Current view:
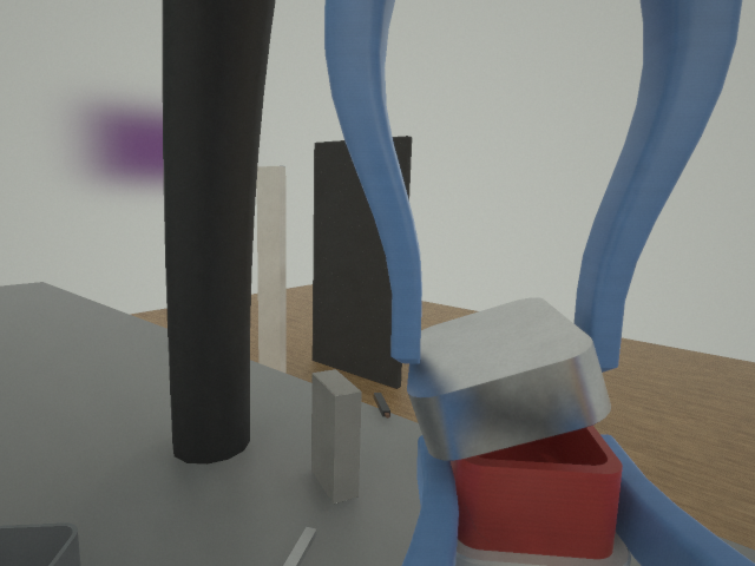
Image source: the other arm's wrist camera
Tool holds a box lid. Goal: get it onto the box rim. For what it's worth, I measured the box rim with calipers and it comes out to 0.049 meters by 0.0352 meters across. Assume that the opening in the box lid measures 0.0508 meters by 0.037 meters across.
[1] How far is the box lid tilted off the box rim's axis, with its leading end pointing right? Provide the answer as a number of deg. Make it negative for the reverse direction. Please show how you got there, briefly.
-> Leading end at (501, 391)
10 mm back along its center line: (490, 356)
If it were straight, that would be at (503, 354)
The difference has a component of 13.2 px left
At about 4.0 px/mm, that's 13.2 / 4.0 = 3.3 mm
Its back end leans asin(3.3 / 10) = 19° that way, so its leading end points right
So: 19
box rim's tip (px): (520, 416)
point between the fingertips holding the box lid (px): (497, 360)
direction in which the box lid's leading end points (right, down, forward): [0.33, 0.94, 0.13]
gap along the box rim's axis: 6.9 mm
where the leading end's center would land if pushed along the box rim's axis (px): (499, 415)
